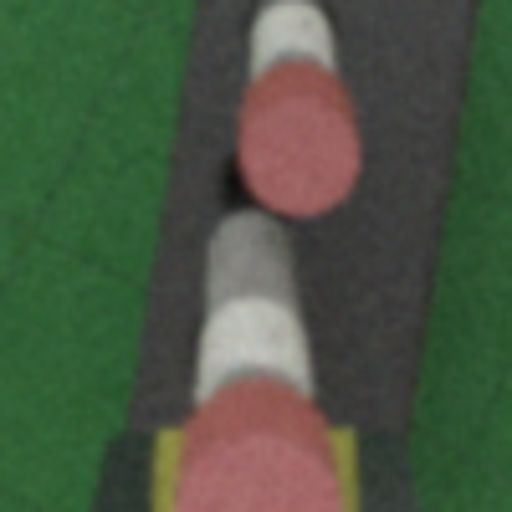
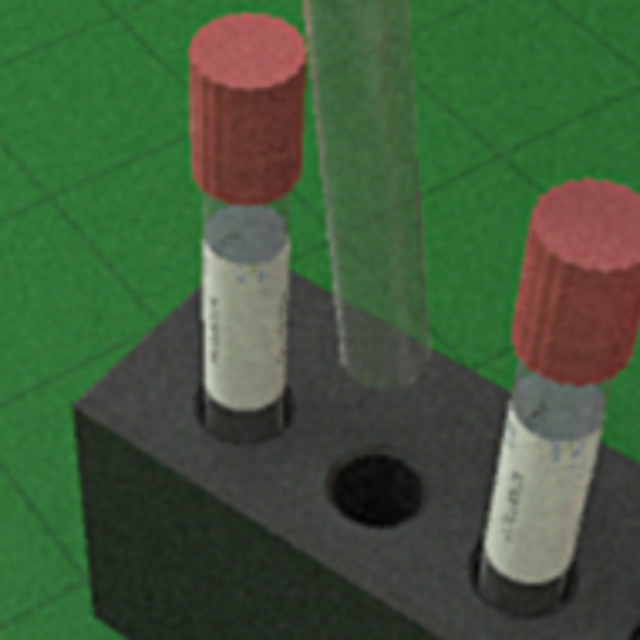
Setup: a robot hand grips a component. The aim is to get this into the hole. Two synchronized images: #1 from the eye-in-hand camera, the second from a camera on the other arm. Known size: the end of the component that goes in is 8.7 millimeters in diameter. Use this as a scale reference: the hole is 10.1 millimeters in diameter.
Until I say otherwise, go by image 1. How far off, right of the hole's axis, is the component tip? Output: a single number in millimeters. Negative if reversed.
-2
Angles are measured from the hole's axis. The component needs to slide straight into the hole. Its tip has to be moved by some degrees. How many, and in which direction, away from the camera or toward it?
8 degrees, toward the camera.
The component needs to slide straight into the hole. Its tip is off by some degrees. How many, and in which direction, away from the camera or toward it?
8 degrees, away from the camera.
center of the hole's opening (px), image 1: (265, 189)
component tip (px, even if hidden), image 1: (250, 253)
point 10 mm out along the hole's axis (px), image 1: (265, 215)
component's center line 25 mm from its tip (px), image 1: (251, 301)
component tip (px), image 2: (386, 360)
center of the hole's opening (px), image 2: (378, 486)
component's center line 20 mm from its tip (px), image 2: (373, 208)
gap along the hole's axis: 23 mm
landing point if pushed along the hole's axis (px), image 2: (372, 497)
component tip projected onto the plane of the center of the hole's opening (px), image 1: (250, 190)
